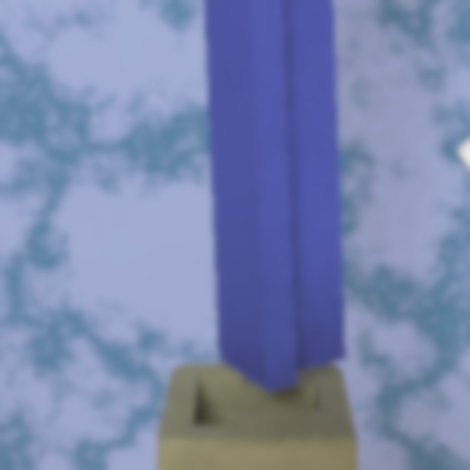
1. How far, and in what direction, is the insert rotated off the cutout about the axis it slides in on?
27.3 degrees counterclockwise
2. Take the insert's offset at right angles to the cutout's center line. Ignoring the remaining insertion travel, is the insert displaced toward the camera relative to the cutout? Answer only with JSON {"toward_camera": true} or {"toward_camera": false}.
{"toward_camera": false}
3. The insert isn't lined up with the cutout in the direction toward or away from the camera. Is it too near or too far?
Too far
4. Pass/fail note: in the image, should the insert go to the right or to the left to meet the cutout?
To the left
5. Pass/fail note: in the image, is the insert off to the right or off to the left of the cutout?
Off to the right
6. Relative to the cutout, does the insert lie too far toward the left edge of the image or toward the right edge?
It lies too far toward the right edge.
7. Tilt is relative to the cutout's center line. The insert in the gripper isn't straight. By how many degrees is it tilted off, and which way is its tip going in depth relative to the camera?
1.9°, tip toward the camera
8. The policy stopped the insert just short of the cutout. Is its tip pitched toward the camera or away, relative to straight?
Its tip is pitched toward the camera.
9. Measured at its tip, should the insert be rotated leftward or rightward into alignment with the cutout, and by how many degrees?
Leftward, 2.3°
